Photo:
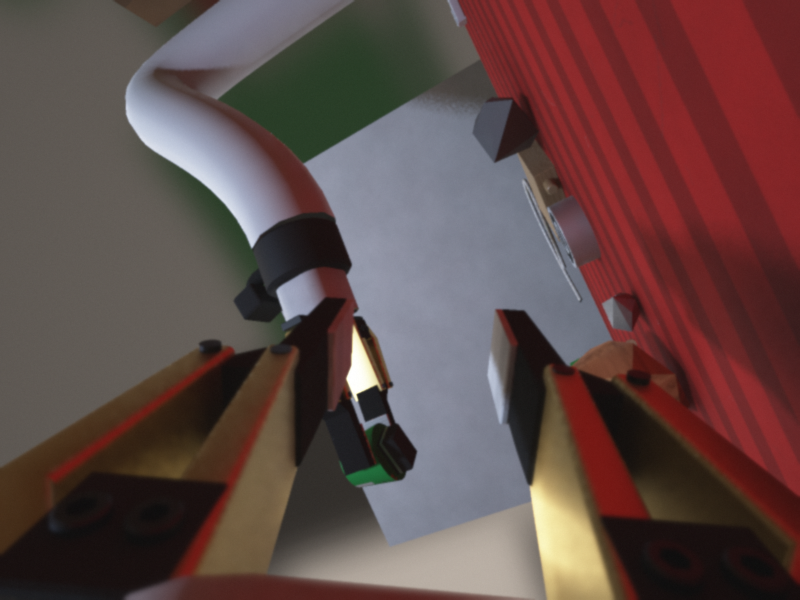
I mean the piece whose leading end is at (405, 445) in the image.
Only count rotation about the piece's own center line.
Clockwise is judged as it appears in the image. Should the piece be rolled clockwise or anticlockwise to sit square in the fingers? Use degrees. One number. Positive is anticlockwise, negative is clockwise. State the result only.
-28.4
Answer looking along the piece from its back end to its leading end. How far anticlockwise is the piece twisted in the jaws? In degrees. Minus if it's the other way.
-28.4
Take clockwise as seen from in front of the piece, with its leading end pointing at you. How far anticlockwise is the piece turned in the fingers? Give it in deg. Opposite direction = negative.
28.4
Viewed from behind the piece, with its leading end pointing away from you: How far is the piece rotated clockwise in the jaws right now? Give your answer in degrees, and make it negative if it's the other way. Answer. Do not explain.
28.4
